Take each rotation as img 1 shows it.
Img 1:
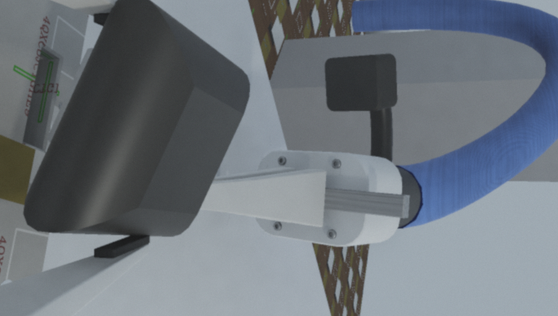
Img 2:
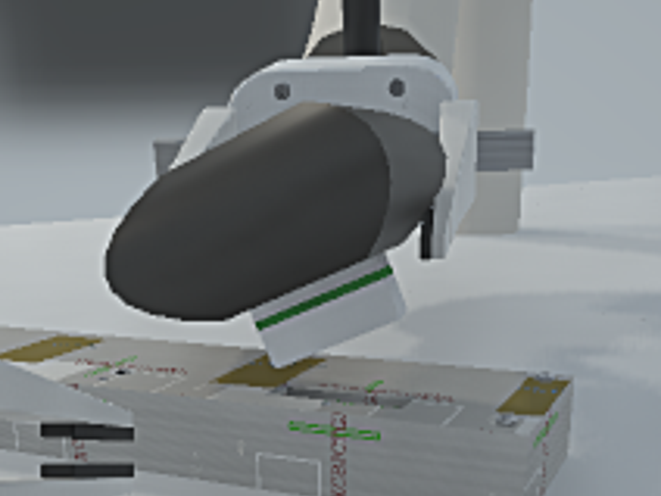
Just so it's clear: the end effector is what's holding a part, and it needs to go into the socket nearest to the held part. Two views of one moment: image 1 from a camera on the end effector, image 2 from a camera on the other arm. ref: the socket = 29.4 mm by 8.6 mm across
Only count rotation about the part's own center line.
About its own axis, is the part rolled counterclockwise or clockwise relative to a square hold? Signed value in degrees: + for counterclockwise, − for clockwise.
-10.1
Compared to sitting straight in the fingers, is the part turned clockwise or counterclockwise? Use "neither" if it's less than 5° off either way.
Clockwise
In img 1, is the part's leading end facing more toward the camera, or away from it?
Away
